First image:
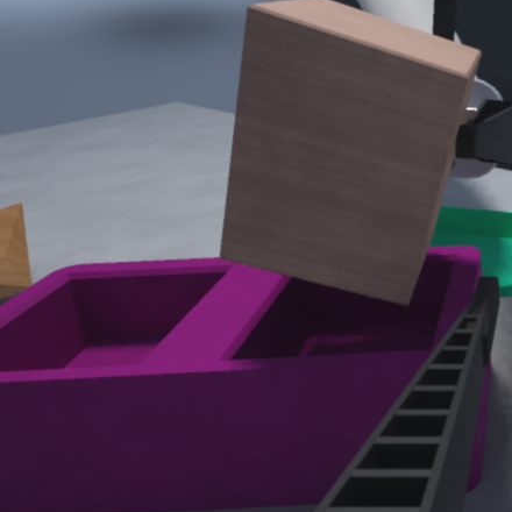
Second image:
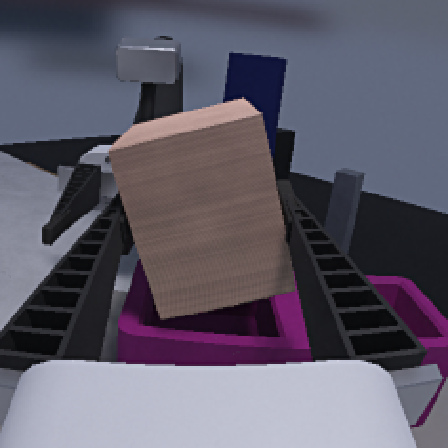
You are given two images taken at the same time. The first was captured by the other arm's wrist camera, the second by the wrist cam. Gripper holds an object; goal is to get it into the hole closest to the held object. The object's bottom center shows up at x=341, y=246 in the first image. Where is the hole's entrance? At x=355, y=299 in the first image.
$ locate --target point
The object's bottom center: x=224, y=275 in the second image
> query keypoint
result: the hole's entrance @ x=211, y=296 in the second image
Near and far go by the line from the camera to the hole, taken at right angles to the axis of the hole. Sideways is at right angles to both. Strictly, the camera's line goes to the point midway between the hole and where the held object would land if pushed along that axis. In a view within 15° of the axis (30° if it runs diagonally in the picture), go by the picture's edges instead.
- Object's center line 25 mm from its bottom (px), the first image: x=354, y=184
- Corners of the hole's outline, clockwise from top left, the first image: x=297, y=263, x=453, y=256, x=430, y=346, x=227, y=356
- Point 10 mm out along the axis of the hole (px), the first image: x=350, y=275
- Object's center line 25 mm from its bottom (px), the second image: x=213, y=229
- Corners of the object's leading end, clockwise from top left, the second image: x=171, y=261, x=273, y=238, x=294, y=291, x=163, y=319
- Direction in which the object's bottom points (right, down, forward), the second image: [0.23, 0.94, 0.24]
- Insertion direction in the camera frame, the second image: [-0.12, 0.97, 0.22]
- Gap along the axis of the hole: 17.6 mm
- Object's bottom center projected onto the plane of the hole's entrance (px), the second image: x=220, y=305
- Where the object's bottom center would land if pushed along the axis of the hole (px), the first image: x=350, y=288
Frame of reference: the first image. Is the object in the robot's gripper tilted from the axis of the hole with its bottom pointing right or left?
Left
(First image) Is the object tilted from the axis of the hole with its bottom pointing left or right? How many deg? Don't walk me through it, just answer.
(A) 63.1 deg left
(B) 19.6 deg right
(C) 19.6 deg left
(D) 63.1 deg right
C
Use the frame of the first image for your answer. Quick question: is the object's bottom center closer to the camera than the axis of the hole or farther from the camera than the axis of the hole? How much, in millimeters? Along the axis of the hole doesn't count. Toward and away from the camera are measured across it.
9.6 mm farther
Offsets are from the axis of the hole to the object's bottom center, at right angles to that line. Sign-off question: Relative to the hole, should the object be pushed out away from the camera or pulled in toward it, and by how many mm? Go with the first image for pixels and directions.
In toward the camera, 9.6 mm
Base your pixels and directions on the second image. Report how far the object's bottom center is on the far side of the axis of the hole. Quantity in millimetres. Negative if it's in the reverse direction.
-8.3
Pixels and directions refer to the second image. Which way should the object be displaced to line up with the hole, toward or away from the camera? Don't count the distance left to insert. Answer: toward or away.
away
